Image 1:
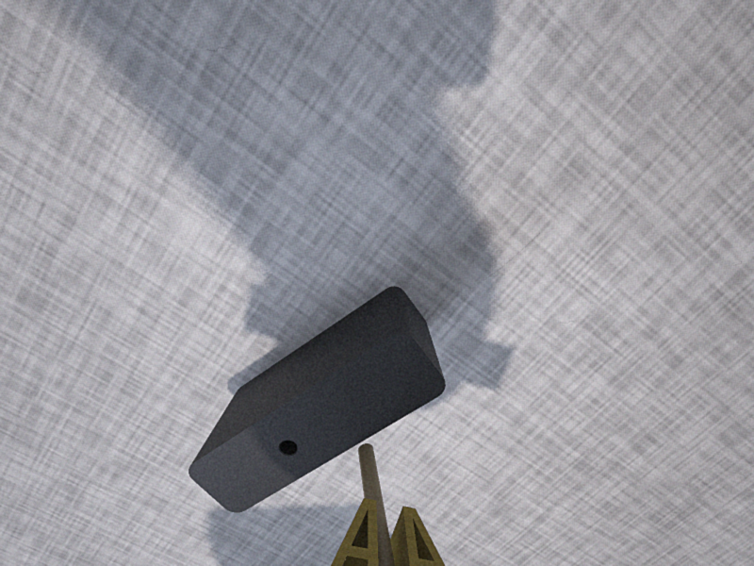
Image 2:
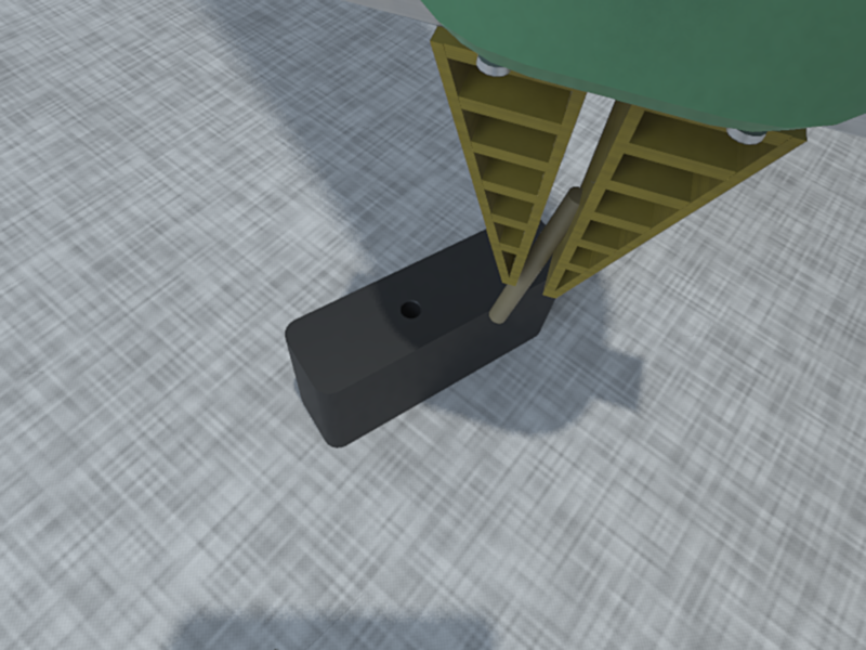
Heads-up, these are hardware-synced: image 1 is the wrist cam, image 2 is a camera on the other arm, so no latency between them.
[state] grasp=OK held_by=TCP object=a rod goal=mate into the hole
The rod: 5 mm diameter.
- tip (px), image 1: [365, 449]
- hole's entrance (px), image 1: [288, 448]
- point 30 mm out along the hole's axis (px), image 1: [258, 542]
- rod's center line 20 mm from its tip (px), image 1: [374, 508]
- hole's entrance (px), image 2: [410, 309]
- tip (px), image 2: [497, 315]
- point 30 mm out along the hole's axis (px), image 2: [417, 241]
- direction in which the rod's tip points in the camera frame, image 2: [-0.23, 0.47, 0.85]
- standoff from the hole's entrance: 0.5 mm
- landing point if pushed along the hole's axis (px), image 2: [497, 316]
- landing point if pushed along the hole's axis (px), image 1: [365, 448]
